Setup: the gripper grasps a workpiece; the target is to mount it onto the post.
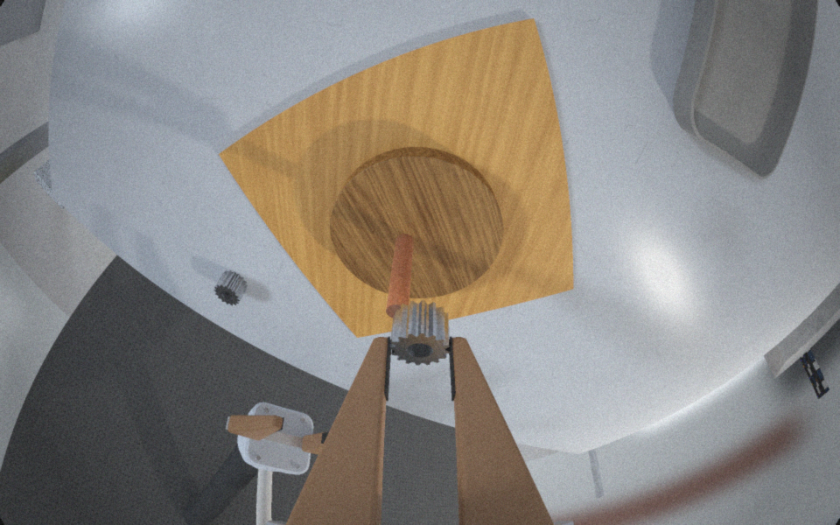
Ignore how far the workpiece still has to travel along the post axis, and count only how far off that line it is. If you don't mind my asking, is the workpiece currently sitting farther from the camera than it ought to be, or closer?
farther

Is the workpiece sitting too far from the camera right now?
Yes

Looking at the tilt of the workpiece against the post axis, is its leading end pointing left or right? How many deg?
0°

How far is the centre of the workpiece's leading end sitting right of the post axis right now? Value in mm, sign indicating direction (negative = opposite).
10.2

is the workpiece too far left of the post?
no
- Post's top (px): (397, 312)
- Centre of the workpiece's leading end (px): (420, 318)
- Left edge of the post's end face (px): (385, 311)
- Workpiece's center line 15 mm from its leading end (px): (419, 348)
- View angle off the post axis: 51°
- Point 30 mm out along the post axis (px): (390, 375)
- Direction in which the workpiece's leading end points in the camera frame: [0.03, -0.66, 0.75]
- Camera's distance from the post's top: 12.9 cm

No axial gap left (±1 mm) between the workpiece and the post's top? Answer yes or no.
Yes
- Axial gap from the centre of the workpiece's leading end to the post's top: 0.6 mm
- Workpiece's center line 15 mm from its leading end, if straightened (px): (419, 348)
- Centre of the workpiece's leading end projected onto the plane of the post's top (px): (420, 317)
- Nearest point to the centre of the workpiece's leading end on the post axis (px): (397, 313)
